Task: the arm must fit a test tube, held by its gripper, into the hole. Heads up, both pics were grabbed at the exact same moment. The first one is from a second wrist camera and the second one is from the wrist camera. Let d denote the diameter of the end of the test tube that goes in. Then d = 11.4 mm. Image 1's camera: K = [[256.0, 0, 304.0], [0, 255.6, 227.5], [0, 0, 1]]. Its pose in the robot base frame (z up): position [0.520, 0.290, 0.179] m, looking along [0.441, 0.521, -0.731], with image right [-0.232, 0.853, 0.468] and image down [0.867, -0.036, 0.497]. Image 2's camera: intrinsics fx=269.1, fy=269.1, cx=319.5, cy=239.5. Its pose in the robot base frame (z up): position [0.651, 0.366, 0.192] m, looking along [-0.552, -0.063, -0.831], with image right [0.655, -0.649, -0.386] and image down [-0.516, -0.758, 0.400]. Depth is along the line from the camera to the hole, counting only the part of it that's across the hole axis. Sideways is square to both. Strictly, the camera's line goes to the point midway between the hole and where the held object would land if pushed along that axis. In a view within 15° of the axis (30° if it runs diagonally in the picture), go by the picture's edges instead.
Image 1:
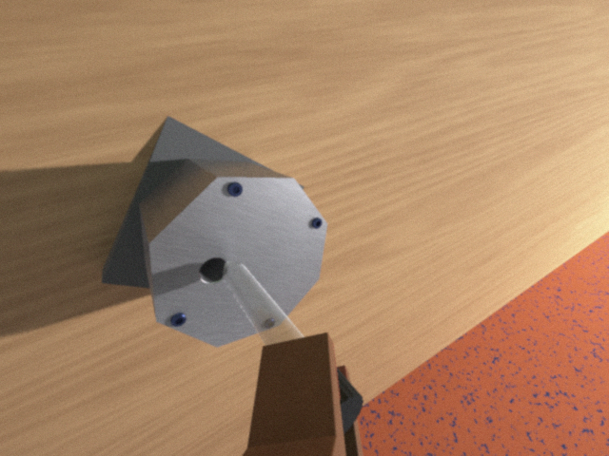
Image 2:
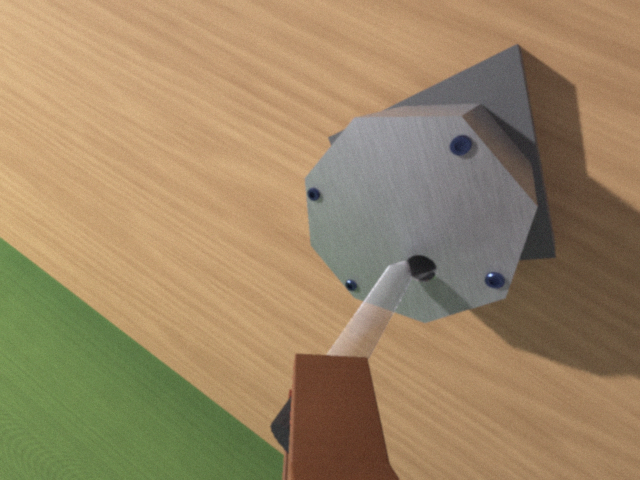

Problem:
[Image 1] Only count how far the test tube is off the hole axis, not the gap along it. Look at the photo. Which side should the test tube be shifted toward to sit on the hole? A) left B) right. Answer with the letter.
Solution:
A
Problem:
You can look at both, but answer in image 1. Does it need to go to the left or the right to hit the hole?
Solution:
left
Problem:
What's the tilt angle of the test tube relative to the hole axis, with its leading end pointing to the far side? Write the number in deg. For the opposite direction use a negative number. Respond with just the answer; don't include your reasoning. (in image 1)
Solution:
0
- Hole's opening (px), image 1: (214, 270)
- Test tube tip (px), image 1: (227, 264)
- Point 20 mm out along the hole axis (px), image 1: (227, 291)
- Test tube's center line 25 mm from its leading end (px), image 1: (246, 289)
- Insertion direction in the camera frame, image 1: [-0.56, -0.33, 0.76]
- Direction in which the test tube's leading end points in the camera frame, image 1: [-0.56, -0.33, 0.76]
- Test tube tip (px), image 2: (405, 263)
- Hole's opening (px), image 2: (420, 268)
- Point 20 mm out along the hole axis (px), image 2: (408, 293)
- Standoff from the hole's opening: 2 mm
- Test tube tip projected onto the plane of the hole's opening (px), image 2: (406, 261)
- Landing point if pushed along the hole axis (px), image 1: (226, 262)
